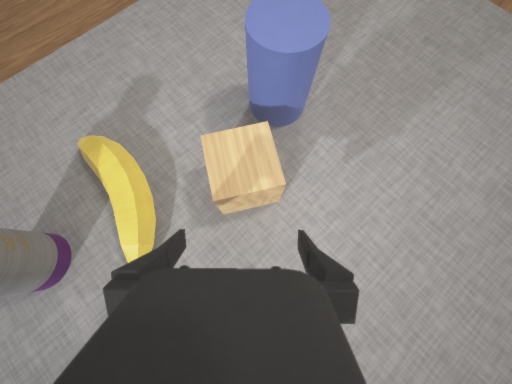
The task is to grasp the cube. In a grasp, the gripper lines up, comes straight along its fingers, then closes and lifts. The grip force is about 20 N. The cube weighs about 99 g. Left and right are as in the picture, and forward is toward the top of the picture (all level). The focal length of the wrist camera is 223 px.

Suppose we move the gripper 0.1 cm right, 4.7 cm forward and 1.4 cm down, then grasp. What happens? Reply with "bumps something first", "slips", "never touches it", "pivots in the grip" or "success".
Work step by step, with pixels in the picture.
Open fingertips: (198, 177) and (293, 177)
Their height above the table: 5.2 cm
Way in: clear.
The fingers overlap it by 0.8 cm from their tips.
Width at the pads: 5.8 cm
Once gripped, the pads press on it about 15° from head-on.
Weight: about 99 g
Center of mass: (243, 172)
The pads can hold that.
Answer: success
